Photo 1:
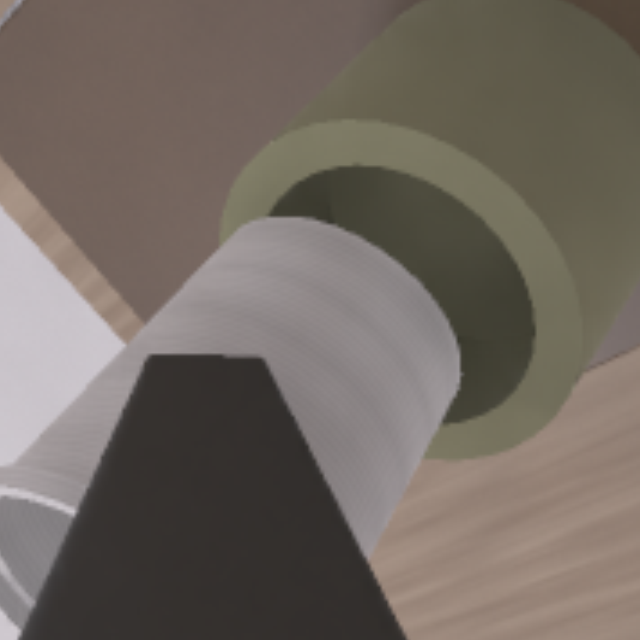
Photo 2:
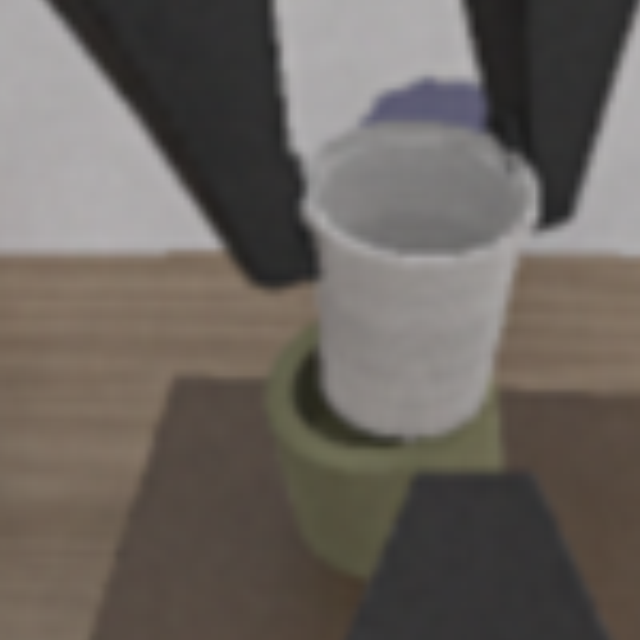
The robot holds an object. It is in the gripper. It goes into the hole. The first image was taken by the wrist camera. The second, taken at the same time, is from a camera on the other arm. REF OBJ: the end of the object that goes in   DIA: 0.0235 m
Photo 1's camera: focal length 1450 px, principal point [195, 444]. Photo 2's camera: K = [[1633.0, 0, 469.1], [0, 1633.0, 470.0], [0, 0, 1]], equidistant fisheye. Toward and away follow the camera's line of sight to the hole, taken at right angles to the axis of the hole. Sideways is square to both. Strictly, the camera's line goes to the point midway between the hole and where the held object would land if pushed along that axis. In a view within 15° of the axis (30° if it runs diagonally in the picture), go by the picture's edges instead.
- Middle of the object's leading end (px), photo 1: [335, 324]
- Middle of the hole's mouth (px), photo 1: [390, 301]
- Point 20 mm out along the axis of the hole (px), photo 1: [277, 443]
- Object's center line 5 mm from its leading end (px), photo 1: [307, 364]
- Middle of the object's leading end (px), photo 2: [404, 378]
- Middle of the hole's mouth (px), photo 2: [378, 381]
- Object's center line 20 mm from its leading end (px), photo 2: [413, 271]
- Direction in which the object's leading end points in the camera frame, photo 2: [-0.08, 0.69, 0.72]
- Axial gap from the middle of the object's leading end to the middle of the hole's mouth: 2 mm
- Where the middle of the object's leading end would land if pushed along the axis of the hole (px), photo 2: [406, 389]
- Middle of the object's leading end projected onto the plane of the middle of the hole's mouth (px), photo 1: [347, 310]
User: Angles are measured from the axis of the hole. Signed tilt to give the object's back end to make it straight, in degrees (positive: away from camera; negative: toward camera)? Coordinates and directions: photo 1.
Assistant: -10°
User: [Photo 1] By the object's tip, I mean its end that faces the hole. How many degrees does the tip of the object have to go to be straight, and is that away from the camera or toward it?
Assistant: 10°, away from the camera
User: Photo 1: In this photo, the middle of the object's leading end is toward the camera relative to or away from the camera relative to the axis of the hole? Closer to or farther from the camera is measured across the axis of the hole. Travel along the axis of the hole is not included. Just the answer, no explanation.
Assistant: Away
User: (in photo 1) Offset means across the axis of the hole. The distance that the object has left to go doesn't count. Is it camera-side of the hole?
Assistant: No.
